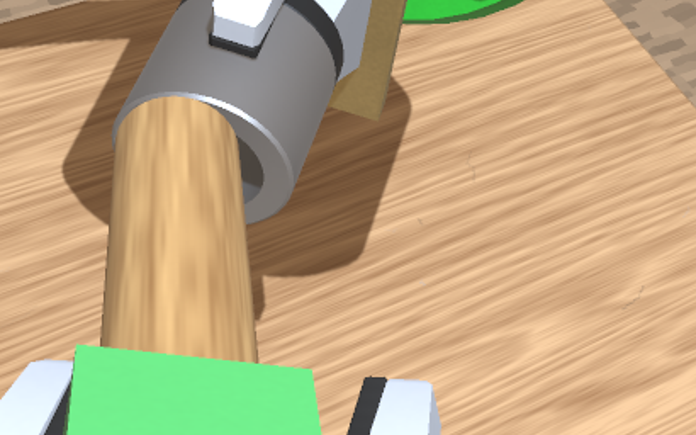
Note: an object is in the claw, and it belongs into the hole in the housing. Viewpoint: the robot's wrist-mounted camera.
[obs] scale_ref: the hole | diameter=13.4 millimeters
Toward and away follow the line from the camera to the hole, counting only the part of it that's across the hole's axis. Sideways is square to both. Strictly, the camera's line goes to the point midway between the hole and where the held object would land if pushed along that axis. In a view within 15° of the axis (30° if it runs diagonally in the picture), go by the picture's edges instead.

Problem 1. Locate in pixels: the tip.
[177, 149]
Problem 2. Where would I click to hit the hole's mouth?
[202, 164]
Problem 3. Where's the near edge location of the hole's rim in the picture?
[221, 126]
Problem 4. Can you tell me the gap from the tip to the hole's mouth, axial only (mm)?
4.1 mm
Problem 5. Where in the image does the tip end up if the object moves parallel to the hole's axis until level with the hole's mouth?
[190, 125]
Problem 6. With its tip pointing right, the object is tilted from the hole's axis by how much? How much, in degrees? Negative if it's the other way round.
-10
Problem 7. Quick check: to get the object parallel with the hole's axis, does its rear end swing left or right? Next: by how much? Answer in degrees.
Left, 10°
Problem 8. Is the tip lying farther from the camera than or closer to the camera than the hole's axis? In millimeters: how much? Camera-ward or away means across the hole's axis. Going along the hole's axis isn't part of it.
Closer, 4.8 mm
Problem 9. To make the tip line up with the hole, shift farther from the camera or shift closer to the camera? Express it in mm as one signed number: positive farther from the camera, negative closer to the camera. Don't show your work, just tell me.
4.8
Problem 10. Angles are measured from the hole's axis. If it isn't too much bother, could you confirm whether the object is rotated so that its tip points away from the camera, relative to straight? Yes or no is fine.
Yes
